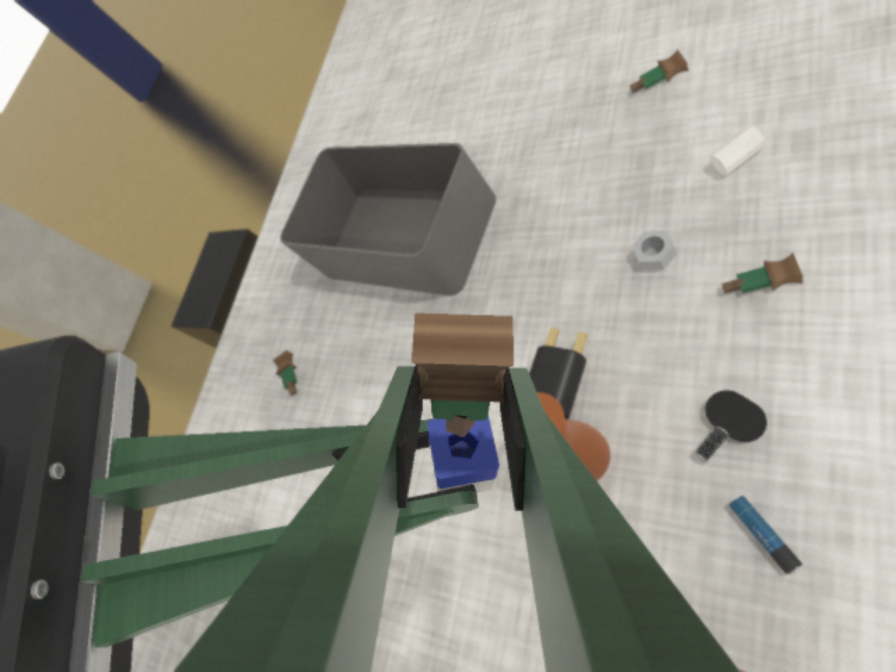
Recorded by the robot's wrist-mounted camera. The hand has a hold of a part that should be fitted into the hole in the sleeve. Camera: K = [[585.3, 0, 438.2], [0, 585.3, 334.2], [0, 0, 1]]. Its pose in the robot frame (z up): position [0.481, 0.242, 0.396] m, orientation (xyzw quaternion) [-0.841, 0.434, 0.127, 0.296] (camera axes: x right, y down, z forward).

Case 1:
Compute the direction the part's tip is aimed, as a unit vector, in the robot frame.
[-0.34, 0.31, -0.89]
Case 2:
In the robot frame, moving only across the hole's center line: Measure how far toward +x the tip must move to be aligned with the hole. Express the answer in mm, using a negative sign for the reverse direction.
2.4
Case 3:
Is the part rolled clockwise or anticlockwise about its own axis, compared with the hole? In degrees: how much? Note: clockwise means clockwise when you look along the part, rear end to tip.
clockwise, 12°
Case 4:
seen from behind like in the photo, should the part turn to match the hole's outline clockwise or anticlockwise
anticlockwise
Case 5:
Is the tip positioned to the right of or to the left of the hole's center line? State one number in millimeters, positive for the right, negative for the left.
-1.3
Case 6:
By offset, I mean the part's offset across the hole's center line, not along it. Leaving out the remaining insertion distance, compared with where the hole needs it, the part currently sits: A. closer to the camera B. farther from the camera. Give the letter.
A
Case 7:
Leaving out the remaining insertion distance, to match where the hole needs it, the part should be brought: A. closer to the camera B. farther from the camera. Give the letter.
B
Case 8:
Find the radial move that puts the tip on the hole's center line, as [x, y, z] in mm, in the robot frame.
[2.4, 0.4, -0.8]
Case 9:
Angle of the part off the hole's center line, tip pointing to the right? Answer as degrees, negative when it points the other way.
0
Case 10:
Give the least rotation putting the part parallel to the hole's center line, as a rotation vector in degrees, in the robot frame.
[0, 0, 0]
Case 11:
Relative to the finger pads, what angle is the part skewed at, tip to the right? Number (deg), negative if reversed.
-1
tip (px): [459, 423]
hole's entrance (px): [462, 443]
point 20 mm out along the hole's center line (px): [464, 419]
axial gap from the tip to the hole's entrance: 22.6 mm
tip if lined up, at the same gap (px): [464, 415]
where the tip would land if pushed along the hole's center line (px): [458, 450]
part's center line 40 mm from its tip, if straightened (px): [462, 351]
